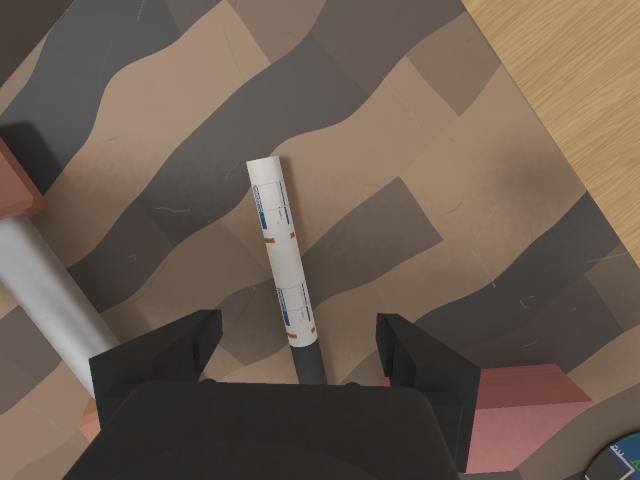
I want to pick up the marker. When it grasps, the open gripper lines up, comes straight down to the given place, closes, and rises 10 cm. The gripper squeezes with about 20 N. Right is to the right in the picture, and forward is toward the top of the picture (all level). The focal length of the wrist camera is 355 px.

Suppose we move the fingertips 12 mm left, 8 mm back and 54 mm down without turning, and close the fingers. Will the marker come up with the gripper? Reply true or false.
true

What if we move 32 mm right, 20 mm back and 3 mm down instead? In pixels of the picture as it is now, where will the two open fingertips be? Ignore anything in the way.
(303, 363) and (449, 366)

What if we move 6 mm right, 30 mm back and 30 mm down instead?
(255, 348) and (377, 351)

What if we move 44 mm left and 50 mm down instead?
(168, 276) and (281, 279)

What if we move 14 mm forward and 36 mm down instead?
(241, 260) and (367, 263)
